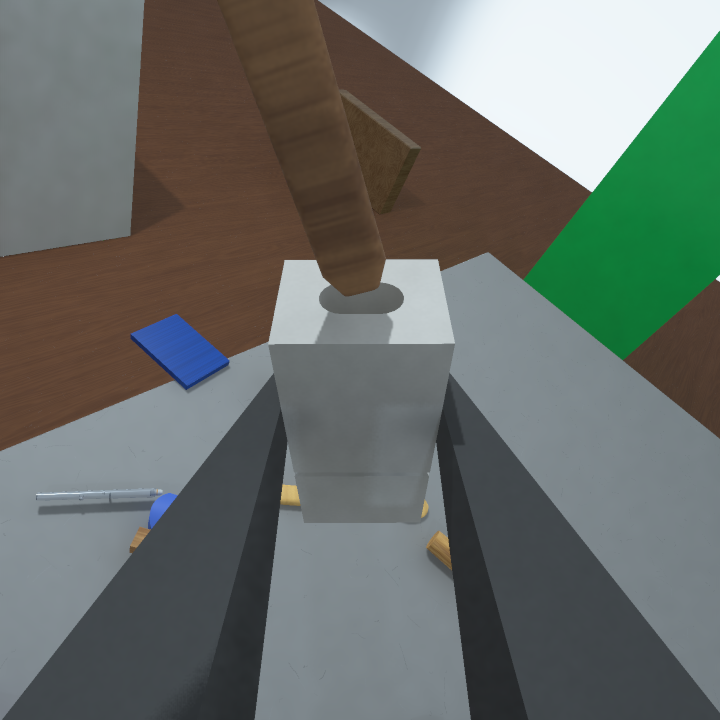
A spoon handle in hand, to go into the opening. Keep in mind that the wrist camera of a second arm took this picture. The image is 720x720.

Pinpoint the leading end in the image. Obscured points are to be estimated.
[361, 289]

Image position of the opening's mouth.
[361, 297]

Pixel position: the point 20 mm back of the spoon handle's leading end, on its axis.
[319, 162]

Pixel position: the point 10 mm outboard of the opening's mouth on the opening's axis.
[361, 244]

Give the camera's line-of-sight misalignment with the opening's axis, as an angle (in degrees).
52

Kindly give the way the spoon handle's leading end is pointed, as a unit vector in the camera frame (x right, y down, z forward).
[0.28, 0.75, 0.60]

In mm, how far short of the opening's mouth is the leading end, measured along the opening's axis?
2 mm

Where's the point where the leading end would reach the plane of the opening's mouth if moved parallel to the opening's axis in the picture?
[361, 301]

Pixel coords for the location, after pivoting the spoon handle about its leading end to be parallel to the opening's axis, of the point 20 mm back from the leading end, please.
[360, 162]

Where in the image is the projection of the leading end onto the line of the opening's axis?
[361, 285]

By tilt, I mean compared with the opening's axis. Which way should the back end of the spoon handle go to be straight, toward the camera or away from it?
Toward the camera, by 7°.

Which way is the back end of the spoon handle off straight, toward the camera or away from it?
Away from the camera, by 7°.

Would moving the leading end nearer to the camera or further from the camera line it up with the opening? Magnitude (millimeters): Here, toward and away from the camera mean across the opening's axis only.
1 mm further

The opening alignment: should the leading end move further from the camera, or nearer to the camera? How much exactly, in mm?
1 mm further

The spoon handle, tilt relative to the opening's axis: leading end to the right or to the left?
Right

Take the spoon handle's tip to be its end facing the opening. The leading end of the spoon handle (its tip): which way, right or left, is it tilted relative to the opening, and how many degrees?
Right, 16°
